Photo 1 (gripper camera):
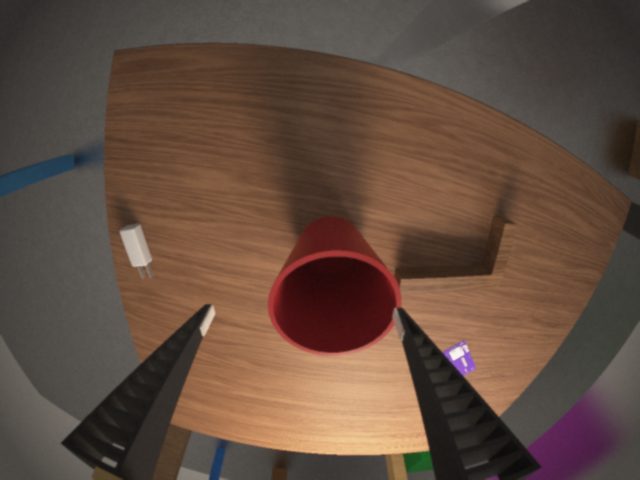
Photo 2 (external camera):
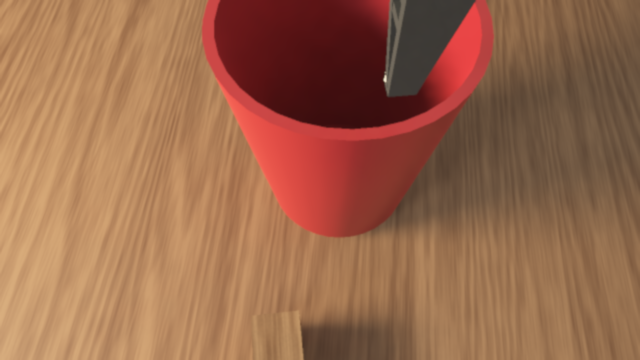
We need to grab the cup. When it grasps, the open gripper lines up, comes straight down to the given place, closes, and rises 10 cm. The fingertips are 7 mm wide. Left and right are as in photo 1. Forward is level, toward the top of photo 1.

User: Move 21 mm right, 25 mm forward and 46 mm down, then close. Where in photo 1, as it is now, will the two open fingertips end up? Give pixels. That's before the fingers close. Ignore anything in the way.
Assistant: (257, 241) and (410, 242)

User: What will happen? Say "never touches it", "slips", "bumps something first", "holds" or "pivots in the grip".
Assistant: slips

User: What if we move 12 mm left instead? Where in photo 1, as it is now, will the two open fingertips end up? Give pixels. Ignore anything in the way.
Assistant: (197, 308) and (373, 313)

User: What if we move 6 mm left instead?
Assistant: (204, 308) and (382, 312)

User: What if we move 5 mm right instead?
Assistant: (221, 309) and (401, 312)

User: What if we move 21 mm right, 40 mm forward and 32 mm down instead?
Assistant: (251, 227) and (420, 229)
